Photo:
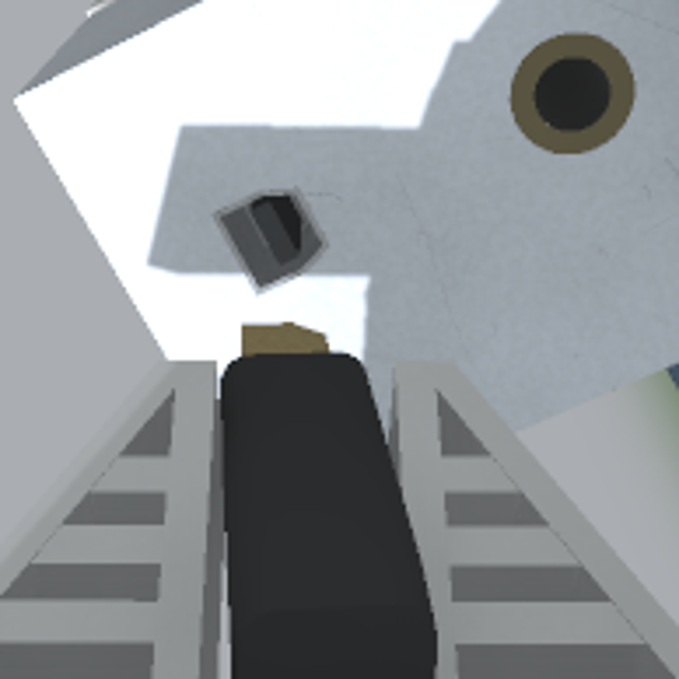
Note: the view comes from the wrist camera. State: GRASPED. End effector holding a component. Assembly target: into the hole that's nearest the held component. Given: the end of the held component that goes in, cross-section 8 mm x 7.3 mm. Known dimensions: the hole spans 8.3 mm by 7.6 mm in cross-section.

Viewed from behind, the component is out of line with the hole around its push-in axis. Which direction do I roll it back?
Counterclockwise
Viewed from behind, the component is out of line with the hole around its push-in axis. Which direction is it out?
Clockwise
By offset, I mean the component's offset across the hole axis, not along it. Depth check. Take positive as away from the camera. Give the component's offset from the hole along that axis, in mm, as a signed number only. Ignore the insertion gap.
+5
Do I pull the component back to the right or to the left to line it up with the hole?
left
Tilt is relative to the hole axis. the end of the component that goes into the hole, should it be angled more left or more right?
right
